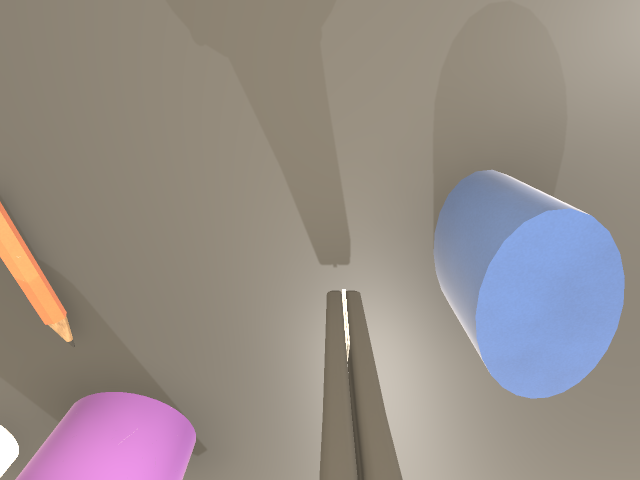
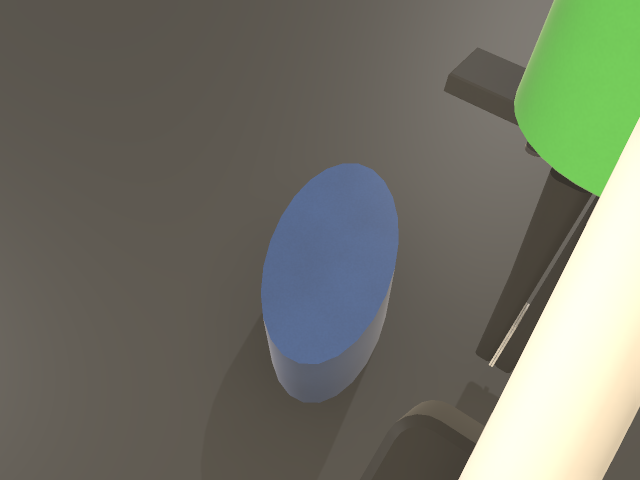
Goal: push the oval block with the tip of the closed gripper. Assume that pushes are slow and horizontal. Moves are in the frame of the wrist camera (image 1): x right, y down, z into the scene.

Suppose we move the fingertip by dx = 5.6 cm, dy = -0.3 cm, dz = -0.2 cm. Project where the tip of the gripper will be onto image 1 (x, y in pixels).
[473, 291]

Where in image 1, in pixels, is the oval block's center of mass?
[512, 285]

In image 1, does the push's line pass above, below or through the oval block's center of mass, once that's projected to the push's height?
Below it

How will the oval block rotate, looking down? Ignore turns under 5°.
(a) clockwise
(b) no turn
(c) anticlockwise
c
